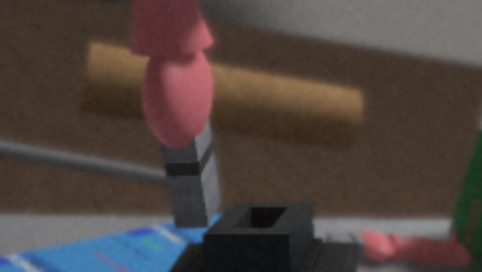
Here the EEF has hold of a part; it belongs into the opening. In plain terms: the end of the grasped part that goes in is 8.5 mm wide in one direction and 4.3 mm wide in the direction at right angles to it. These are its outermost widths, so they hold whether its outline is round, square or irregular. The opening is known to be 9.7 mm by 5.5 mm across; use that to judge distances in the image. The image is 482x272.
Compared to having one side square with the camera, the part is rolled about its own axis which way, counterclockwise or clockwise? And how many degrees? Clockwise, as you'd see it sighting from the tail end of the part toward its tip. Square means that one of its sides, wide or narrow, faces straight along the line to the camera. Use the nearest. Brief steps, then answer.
Across its tip, its midline runs from [183, 216] to [214, 214]
Square to the camera, that would run from [183, 218] to [214, 213]
So it's rolled about 15° clockwise
Answer: Clockwise, 15°
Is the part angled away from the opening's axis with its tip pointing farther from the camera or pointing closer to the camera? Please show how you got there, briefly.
If it were straight, the part would be seen about 74° from end-on
It's seen about 66° from end-on
Its tail end leans 74 - 66 = 8° closer to the camera, so its tip points farther from the camera
Answer: Farther
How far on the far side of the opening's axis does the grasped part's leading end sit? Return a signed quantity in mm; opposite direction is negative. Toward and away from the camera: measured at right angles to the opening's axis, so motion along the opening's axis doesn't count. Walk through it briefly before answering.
Tip at [199, 215], opening at [260, 217]
Gap along the axis ≈ 1.3 mm
Pushed straight in, it lands at [199, 224]
Its miss has a component of 2.2 px closer to the camera
Scale that way ≈ 2.04 px/mm
Offset = 2.2 / 2.04 = 1.1 mm
Answer: -1.1
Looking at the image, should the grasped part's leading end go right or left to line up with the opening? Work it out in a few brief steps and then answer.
Tip at [199, 215], opening at [260, 217]
Gap along the axis ≈ 1.3 mm
Pushed straight in, it lands at [199, 224]
Its miss has a component of 61.5 px left
Scale that way ≈ 7.48 px/mm
Offset = 61.5 / 7.48 = 8.2 mm
Answer: Right
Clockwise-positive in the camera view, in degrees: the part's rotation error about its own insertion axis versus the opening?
-6°
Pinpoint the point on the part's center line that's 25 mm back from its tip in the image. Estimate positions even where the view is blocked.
[170, 37]
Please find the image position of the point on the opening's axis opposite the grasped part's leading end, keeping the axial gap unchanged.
[260, 208]
